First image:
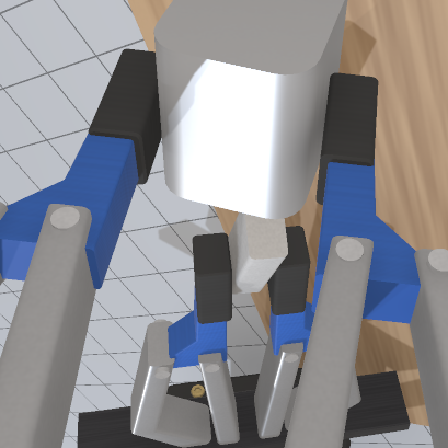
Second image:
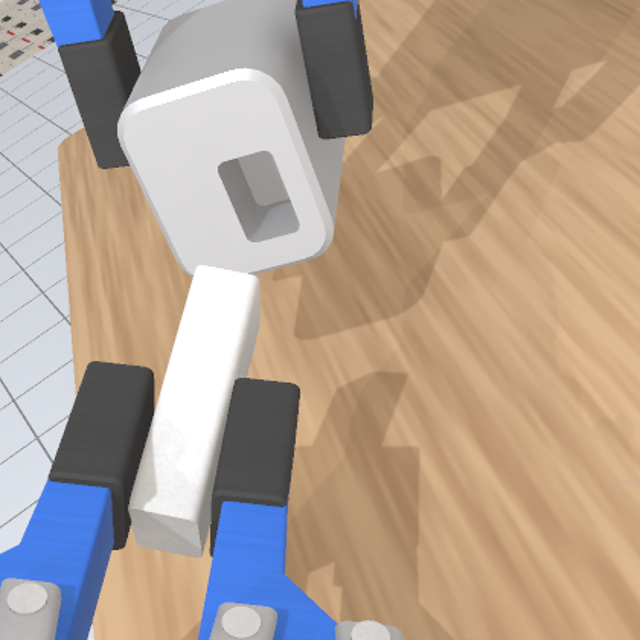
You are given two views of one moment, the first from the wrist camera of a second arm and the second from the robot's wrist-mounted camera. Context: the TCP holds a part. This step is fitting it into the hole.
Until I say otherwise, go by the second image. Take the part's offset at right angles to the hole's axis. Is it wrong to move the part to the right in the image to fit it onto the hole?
No
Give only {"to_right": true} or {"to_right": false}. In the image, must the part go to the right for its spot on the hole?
{"to_right": true}
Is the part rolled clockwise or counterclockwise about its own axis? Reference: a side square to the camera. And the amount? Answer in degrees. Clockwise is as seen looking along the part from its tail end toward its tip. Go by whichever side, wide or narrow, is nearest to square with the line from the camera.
counterclockwise, 9°
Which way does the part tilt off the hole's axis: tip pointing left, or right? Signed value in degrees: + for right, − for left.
+1
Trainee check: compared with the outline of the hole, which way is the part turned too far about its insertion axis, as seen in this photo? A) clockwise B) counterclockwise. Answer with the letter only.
A
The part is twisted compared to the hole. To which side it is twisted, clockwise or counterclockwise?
Clockwise
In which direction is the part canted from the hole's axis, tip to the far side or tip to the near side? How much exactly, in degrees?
near side, 24°
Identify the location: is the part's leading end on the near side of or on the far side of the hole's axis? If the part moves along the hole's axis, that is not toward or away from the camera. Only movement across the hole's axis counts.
far side
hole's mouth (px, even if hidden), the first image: [277, 146]
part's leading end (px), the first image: [266, 226]
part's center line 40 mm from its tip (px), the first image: [243, 265]
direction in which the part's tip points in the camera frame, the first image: [0.25, -0.40, -0.88]
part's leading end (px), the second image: [228, 298]
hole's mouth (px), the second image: [259, 198]
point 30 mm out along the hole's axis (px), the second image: [237, 291]
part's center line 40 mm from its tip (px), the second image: [166, 530]
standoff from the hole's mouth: 30 mm
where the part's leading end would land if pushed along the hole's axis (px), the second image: [251, 204]
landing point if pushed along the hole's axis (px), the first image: [270, 142]
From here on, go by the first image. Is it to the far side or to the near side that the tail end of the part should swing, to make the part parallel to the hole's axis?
near side
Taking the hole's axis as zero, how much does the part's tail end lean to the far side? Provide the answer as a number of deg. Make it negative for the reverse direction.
+23
